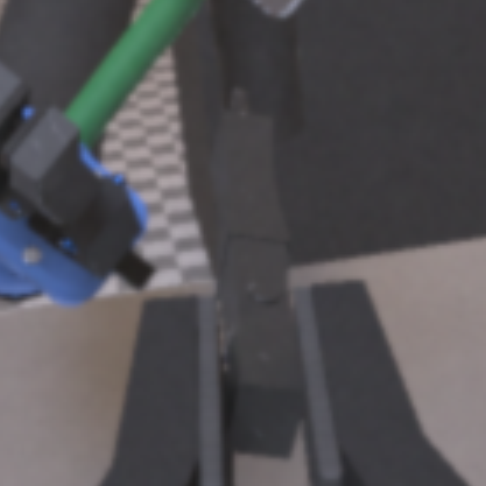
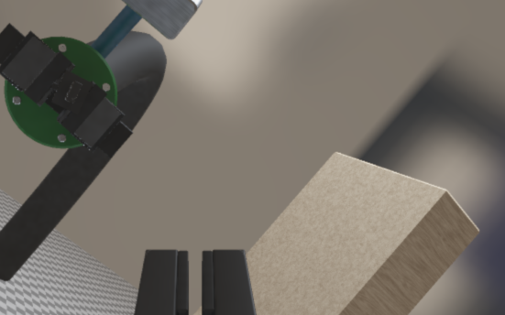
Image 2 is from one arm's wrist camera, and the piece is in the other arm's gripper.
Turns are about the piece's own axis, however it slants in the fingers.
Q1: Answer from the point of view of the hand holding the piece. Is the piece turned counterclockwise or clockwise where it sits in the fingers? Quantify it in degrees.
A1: clockwise, 16°
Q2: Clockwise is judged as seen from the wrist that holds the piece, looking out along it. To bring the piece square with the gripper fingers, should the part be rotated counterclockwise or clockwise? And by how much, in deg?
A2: counterclockwise, 16°
